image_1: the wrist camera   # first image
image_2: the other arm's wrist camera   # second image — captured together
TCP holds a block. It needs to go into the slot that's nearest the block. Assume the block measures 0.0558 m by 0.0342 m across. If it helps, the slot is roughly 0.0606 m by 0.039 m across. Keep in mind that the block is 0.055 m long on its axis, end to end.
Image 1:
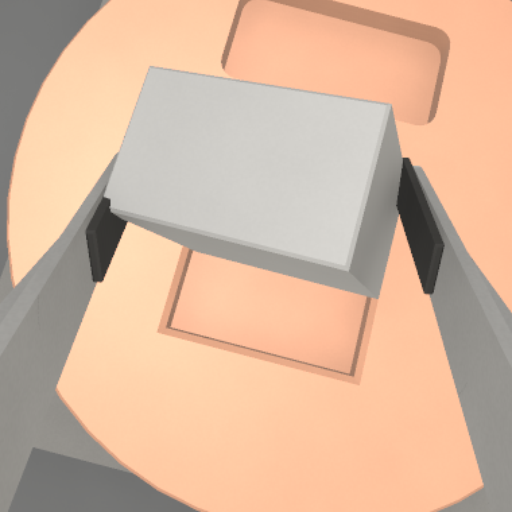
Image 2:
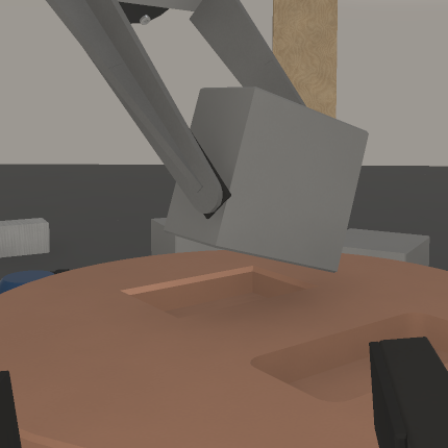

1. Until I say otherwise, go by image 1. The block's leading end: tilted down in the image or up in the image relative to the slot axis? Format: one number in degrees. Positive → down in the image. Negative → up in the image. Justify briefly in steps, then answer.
Leading end at (299, 218)
50 mm back along its center line: (245, 164)
If it were straight, that would be at (314, 178)
The difference has a component of 16.1 px up in the image
At about 4.61 px/mm, that's 16.1 / 4.61 = 3.5 mm
Its top leans asin(3.5 / 50) = 4° that way, so its leading end points down in the image
Answer: 4
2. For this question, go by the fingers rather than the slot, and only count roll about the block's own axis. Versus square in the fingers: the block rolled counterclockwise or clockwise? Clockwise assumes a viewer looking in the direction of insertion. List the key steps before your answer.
Across its leading end, its midline runs from (284, 272) to (314, 166)
Square in the fingers, that would run from (298, 273) to (301, 165)
So it's rolled about 14° clockwise
Answer: clockwise
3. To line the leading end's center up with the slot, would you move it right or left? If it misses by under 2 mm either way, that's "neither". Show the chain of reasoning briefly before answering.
Leading end at (299, 218), slot at (275, 290)
Gap along the axis ≈ 18.0 mm
Pushed straight in, it lands at (296, 227)
Its miss has a component of 20.1 px right
Scale that way ≈ 3.13 px/mm
Offset = 20.1 / 3.13 = 6.4 mm
Answer: left
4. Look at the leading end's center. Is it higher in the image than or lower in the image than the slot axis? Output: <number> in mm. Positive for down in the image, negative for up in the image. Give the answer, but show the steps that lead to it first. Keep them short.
Leading end at (299, 218), slot at (275, 290)
Gap along the axis ≈ 18.0 mm
Pushed straight in, it lands at (296, 227)
Its miss has a component of 63.3 px up in the image
Scale that way ≈ 3.14 px/mm
Offset = 63.3 / 3.14 = 20.2 mm
Answer: -20.2
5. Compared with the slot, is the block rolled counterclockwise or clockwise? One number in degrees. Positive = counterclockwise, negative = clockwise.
-1
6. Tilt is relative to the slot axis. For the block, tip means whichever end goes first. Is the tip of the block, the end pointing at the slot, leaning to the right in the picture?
Yes
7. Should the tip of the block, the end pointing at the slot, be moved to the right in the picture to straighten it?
No
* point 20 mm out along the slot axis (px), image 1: (277, 287)
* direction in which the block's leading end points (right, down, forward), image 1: [0.24, 0.28, 0.93]
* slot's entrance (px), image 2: (220, 288)
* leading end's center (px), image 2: (251, 253)
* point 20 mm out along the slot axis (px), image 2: (220, 237)
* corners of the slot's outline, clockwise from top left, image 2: (126, 290), (252, 267), (311, 286), (180, 315)
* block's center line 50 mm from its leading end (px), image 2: (283, 121)
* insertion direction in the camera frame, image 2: [-0.01, 1.00, 0.08]
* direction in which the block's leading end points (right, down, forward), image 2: [-0.23, 0.96, -0.12]
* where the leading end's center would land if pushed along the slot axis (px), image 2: (250, 301)
